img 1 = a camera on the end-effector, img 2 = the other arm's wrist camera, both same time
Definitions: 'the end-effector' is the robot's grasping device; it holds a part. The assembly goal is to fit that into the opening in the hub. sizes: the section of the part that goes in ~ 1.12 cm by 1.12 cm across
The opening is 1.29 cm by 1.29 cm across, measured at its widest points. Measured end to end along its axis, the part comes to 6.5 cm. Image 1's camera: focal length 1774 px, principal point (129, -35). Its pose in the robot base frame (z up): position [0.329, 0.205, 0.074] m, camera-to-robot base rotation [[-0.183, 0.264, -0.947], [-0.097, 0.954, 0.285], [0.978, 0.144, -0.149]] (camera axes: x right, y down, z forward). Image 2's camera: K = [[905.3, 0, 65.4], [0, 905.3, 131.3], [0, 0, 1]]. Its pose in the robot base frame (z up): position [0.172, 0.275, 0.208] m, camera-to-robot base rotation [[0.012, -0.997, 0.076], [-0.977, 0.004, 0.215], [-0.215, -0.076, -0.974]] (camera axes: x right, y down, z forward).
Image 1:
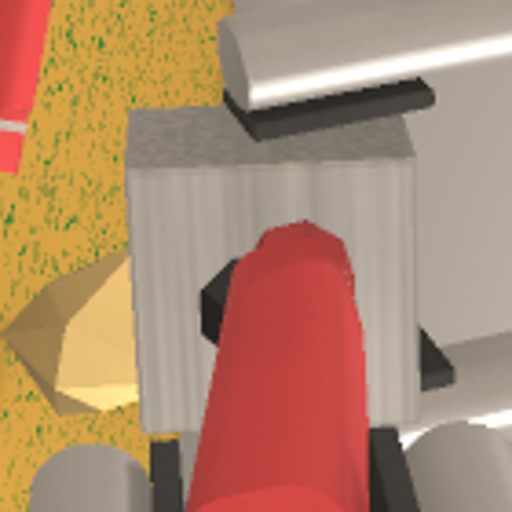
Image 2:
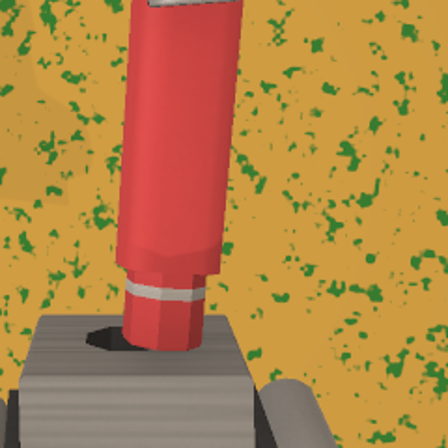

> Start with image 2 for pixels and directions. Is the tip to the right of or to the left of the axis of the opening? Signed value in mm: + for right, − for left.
5.2
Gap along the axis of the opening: 0.9 mm

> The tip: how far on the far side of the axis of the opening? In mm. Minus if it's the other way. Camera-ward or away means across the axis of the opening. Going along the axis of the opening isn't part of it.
-4.6

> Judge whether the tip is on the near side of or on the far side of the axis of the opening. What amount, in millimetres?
Near side, 4.6 mm
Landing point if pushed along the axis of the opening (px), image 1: (299, 266)
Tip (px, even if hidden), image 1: (299, 270)

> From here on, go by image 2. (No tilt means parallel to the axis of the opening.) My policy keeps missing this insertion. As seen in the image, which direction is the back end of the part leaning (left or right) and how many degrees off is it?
Right, 5.1 degrees

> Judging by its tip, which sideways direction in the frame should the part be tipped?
Right
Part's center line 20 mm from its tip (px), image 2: (171, 210)
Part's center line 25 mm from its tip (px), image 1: (293, 365)
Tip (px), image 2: (161, 342)

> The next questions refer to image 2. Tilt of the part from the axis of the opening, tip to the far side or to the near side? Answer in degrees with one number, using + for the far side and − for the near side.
-4.9
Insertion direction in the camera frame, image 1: [0.03, -0.28, 0.96]
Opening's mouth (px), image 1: (258, 310)
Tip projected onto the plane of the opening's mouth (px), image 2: (161, 347)
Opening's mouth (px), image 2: (127, 338)
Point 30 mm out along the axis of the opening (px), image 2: (124, 148)
